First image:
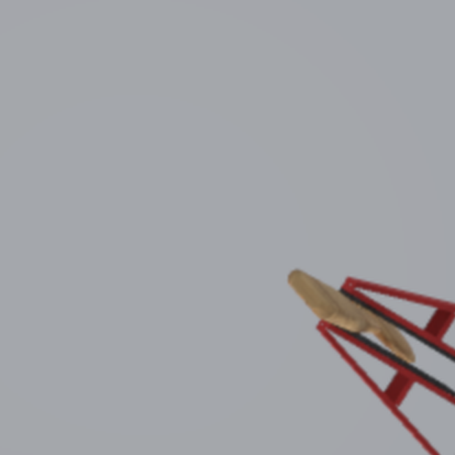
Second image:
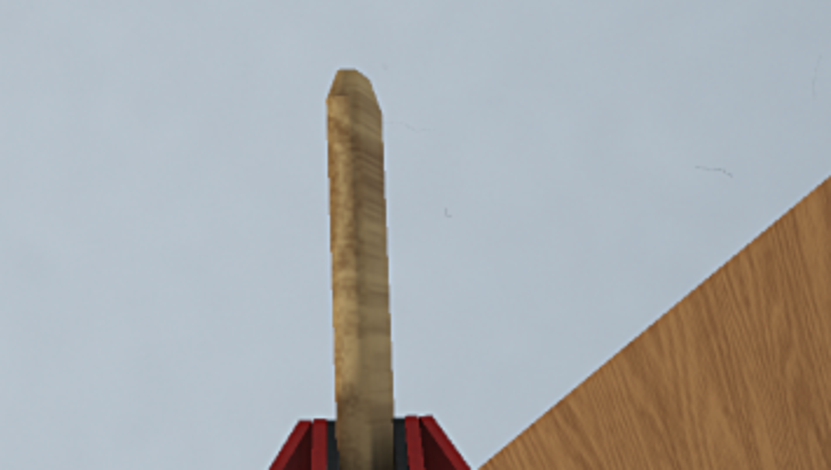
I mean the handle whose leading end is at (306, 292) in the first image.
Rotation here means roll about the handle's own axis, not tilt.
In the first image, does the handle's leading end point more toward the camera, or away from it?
Toward
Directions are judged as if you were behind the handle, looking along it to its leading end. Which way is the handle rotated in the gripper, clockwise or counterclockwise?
Counterclockwise
